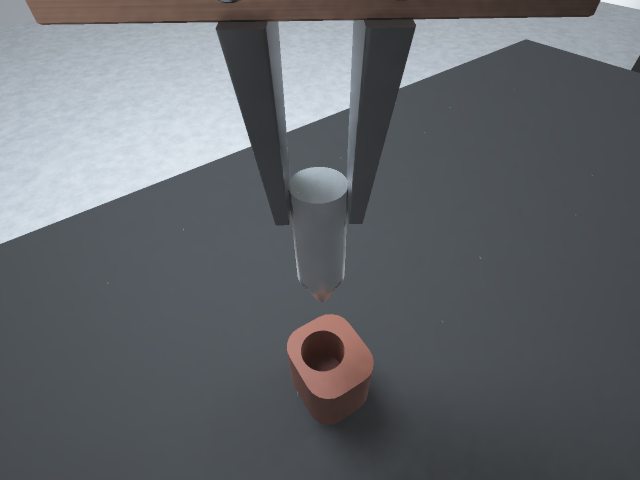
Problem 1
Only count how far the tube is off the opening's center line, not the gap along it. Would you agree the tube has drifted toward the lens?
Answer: No
